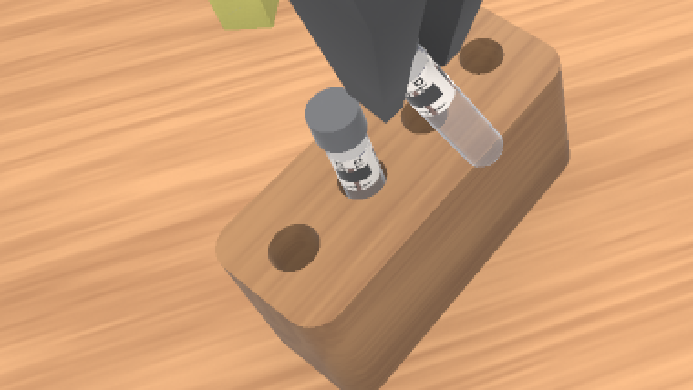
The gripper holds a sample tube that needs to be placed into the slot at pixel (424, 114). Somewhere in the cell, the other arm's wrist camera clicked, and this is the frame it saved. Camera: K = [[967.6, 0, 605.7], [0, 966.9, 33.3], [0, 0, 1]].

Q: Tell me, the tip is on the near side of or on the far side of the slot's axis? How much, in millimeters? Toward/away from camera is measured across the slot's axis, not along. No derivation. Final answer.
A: near side, 22.3 mm
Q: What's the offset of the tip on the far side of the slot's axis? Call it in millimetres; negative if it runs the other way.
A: -22.3
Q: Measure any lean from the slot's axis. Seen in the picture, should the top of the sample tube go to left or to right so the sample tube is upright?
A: right
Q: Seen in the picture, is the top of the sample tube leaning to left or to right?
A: left
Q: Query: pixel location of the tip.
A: (485, 149)
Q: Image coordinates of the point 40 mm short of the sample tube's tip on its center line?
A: (414, 74)
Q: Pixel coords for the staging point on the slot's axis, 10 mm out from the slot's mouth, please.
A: (418, 94)
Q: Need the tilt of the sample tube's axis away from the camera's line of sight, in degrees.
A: 38°
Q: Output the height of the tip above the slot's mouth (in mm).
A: 8.1 mm
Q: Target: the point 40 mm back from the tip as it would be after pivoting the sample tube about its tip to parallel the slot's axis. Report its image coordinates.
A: (464, 60)
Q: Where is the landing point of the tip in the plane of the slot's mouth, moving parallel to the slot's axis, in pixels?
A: (489, 165)
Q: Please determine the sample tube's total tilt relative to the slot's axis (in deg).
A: 18°
